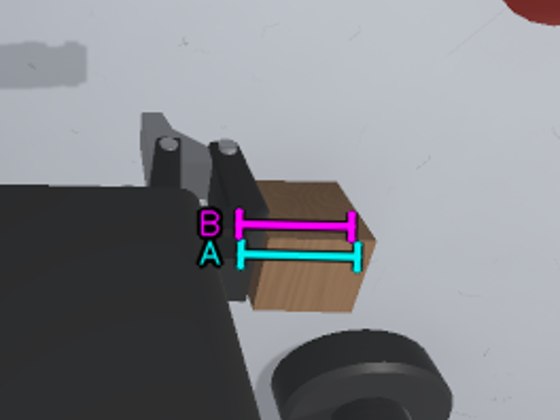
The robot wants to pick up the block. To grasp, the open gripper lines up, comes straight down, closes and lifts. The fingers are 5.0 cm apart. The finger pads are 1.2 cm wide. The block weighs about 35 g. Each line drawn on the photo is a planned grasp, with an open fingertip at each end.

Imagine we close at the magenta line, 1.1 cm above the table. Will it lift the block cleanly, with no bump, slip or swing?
Yes.
